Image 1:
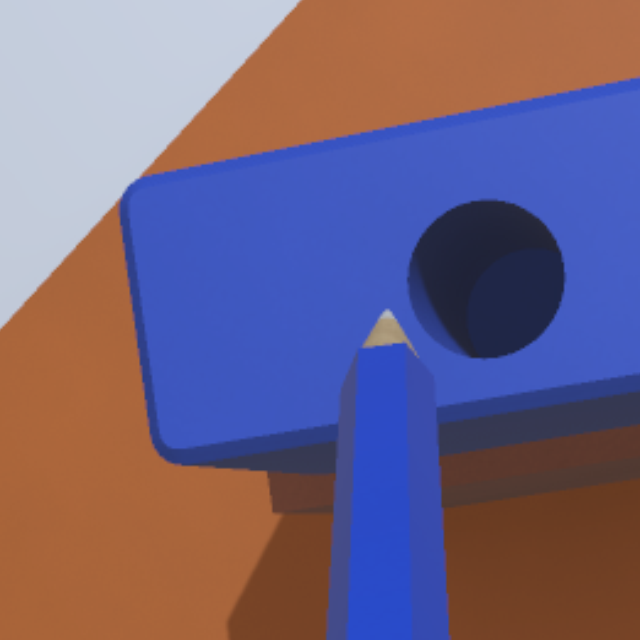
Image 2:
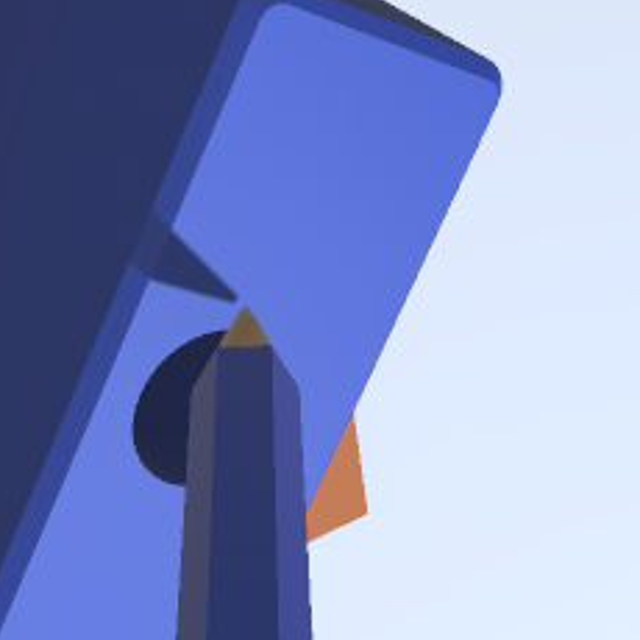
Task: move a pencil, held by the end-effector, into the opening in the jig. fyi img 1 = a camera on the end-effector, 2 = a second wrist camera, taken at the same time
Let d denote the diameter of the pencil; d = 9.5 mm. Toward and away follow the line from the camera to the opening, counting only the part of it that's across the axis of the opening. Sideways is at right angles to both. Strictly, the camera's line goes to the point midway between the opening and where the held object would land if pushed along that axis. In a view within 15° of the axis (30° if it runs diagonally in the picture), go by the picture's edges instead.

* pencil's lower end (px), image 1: x=387, y=313
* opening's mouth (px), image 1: x=485, y=279
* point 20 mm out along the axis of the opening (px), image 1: x=452, y=254
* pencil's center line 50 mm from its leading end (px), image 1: x=387, y=530
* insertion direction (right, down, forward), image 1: [0.21, 0.02, 0.98]
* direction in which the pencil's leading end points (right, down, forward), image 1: [0.00, -0.45, 0.89]
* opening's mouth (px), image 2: x=210, y=409
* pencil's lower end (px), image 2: x=245, y=311
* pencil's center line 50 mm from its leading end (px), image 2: x=244, y=555
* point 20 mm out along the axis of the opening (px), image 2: x=314, y=506
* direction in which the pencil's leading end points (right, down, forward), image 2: [0.00, -0.45, 0.89]
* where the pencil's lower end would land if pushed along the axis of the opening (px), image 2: x=238, y=305
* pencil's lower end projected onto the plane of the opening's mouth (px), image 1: x=390, y=315

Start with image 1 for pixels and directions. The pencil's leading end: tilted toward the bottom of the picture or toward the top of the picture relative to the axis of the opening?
up

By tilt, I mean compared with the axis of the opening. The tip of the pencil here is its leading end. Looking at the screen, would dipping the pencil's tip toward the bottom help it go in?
Yes

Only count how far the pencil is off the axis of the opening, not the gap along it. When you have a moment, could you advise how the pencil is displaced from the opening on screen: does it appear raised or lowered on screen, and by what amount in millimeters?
Lowered, 3.7 mm

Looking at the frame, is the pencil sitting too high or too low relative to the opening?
Too low

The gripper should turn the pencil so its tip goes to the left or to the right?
So the tip goes to the right.

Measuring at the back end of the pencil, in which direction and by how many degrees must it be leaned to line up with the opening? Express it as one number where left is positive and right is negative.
+10.9°

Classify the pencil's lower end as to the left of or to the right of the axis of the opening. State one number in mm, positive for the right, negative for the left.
-10.7

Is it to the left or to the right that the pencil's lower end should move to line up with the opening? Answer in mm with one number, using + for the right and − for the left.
10.7
